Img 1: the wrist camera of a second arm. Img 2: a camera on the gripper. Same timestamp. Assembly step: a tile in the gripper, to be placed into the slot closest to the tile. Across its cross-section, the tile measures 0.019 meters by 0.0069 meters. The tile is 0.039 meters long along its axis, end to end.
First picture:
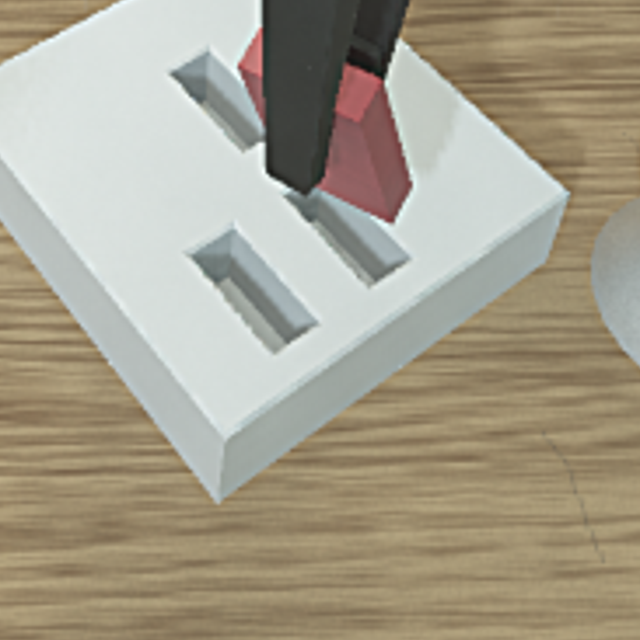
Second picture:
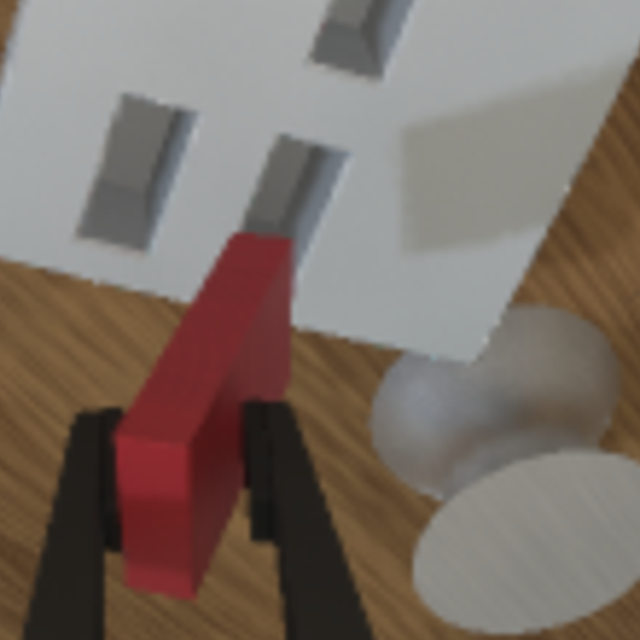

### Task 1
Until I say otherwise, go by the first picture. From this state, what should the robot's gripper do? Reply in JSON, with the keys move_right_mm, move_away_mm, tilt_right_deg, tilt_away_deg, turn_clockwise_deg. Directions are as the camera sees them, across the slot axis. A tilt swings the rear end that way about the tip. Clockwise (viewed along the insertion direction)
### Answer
{"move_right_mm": 1.3, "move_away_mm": 4.4, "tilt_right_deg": 11, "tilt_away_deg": 17, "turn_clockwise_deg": 20}
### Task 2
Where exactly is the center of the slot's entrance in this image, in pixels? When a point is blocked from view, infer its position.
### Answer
[347, 224]
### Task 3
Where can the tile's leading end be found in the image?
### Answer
[347, 179]
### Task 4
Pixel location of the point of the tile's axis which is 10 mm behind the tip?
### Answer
[338, 154]
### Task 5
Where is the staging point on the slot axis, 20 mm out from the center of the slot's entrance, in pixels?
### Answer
[361, 151]
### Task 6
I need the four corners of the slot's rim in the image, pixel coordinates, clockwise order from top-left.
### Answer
[284, 193], [325, 166], [412, 256], [370, 285]
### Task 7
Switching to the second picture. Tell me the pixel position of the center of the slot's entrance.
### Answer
[286, 216]
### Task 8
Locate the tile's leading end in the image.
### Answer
[263, 305]
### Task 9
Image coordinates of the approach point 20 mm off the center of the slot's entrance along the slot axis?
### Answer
[304, 311]
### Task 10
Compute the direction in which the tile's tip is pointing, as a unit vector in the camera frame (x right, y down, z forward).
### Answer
[0.32, -0.40, 0.86]
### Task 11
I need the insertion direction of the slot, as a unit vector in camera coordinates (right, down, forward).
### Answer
[-0.02, -0.49, 0.87]
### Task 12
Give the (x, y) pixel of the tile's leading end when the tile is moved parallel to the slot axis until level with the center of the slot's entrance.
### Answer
[250, 220]
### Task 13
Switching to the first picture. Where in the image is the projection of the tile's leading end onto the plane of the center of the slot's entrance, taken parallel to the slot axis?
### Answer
[335, 244]
